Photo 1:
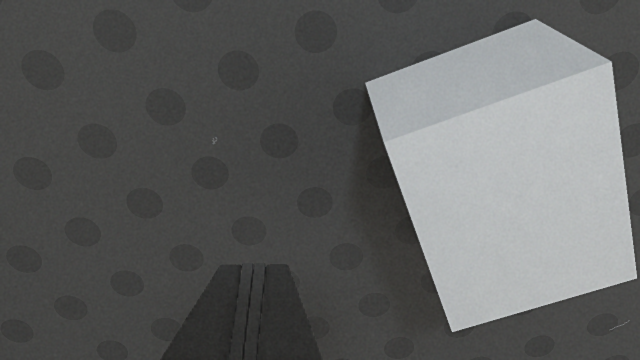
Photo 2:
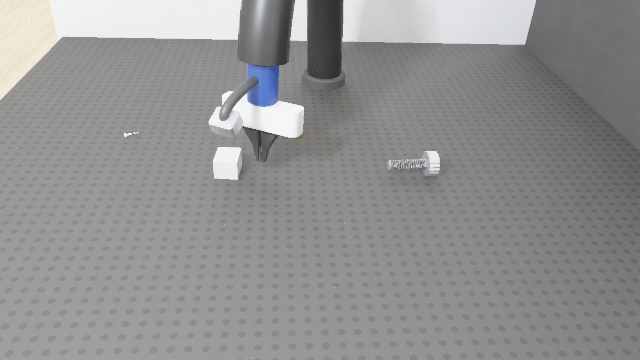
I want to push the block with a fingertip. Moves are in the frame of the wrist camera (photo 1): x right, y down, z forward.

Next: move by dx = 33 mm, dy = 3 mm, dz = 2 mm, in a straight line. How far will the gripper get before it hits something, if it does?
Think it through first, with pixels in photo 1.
Path of the gripper's tip: (254, 274) to (420, 285)
Height above the table: 21 mm to 21 mm
After 28 mm, a finger hits the block at (442, 300).
Answer: About 28 mm
